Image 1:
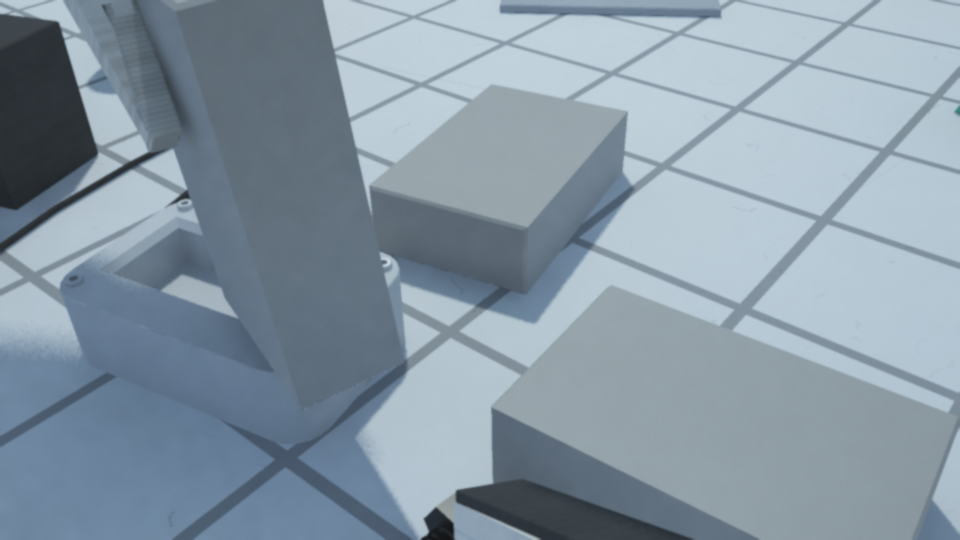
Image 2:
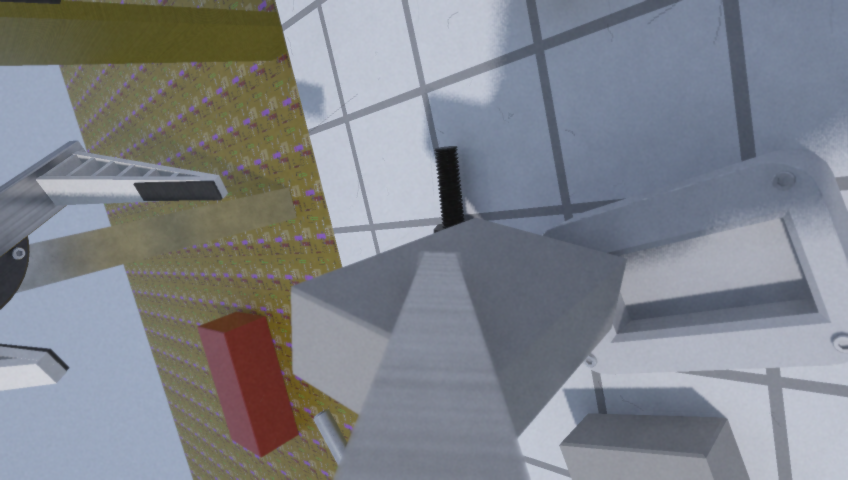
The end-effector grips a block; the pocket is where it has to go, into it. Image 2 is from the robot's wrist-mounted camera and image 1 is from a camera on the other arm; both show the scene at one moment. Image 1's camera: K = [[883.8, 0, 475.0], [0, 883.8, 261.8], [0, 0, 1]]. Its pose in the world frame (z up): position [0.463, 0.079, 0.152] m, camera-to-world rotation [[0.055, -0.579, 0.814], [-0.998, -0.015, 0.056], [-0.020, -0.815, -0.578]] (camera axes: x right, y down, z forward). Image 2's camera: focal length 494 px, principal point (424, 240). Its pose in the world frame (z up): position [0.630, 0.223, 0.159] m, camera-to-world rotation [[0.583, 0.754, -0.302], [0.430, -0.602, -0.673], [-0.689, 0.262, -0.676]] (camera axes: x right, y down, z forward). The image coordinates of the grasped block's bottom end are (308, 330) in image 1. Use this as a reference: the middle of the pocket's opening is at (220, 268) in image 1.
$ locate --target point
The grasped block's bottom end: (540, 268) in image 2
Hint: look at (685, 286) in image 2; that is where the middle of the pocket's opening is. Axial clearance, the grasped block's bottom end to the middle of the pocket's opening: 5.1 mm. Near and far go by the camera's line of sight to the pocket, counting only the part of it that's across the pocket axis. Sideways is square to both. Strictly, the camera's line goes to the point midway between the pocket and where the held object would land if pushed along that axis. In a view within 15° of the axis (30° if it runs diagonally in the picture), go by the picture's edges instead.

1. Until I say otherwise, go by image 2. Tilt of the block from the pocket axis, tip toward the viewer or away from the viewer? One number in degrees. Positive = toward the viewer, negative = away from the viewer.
-6.9
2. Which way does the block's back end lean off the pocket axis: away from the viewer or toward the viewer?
Toward
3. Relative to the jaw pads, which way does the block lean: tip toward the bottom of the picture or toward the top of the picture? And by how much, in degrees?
Down, 4.8 degrees
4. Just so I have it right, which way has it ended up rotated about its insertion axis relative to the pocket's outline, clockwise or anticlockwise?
Clockwise
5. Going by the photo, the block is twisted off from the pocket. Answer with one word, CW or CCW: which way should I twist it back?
CCW
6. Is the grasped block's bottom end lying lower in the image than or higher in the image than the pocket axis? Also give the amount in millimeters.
Higher, 28 mm
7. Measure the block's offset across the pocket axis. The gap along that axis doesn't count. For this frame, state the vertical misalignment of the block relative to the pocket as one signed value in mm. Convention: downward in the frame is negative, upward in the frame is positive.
+28 mm
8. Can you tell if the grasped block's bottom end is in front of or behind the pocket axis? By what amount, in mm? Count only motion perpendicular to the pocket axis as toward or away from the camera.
Behind, 31 mm
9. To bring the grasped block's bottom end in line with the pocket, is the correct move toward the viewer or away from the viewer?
Toward
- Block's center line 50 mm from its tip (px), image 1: (247, 121)
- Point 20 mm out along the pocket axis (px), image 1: (205, 201)
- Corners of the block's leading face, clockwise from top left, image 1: (230, 301), (311, 268), (399, 364), (304, 409)
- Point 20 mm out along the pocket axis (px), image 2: (658, 313)
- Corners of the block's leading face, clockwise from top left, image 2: (479, 219), (624, 259), (610, 324), (472, 276)
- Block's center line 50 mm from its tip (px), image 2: (454, 324)
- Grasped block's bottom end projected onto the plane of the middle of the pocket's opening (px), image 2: (548, 264)
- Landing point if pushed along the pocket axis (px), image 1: (311, 348)
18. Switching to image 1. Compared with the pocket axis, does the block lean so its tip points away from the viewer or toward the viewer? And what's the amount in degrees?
Toward, 5.2 degrees
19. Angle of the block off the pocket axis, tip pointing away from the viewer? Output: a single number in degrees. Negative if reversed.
-5.2
